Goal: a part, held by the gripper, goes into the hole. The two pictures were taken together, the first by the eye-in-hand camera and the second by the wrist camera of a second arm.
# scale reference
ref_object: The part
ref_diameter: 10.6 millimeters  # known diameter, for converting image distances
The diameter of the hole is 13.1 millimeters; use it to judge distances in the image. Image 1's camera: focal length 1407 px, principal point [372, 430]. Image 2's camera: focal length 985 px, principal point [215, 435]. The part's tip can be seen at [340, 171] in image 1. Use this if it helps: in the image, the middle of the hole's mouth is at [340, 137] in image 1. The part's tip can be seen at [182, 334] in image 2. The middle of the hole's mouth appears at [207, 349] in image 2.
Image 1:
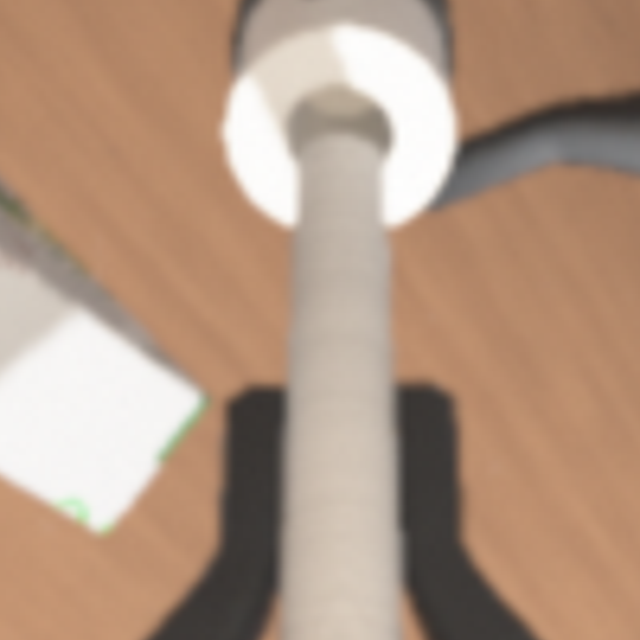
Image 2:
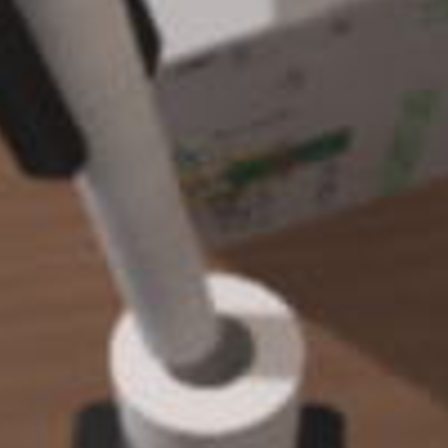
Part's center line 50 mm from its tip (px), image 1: [340, 514]
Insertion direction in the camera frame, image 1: [0.00, -0.61, 0.79]
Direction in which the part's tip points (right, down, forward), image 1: [-0.02, -0.76, 0.65]
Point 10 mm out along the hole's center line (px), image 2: [205, 302]
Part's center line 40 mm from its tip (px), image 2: [91, 77]
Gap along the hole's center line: 1.2 mm
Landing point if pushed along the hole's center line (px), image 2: [182, 339]
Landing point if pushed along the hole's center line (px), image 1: [340, 166]

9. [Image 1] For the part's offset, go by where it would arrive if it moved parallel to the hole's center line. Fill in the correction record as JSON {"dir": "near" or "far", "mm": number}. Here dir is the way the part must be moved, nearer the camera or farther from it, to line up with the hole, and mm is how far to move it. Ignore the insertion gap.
{"dir": "near", "mm": 3.8}

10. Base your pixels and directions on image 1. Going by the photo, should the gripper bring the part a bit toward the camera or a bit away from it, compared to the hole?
A bit toward the camera, 3.8 mm.

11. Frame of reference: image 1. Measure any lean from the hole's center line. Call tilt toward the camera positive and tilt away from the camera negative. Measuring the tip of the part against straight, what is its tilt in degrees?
+12°

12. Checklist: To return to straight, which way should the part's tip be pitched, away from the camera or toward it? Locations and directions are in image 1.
The tip should be pitched 12° away from the camera.

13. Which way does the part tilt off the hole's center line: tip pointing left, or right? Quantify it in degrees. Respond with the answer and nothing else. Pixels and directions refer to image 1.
Left, 1 degree

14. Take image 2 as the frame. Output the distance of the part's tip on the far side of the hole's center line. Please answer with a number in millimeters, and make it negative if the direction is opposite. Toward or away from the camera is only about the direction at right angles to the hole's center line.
1.9
